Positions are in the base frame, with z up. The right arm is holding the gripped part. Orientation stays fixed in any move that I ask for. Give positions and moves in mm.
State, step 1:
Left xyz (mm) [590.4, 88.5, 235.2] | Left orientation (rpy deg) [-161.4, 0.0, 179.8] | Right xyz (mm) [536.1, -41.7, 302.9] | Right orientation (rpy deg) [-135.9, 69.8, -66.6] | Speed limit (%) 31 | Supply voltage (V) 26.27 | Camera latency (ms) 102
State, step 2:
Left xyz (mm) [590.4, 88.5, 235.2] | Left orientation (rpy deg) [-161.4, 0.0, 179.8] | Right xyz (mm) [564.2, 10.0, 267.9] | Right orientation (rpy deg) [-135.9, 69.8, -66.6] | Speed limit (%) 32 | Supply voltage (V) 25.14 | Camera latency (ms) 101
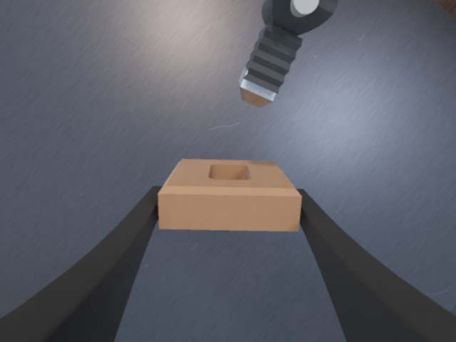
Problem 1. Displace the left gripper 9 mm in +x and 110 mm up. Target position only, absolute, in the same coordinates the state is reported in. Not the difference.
[599.4, 88.5, 345.2]
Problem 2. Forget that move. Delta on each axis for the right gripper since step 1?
[28.1, 51.7, -35.0]
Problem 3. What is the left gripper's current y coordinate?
88.5 mm
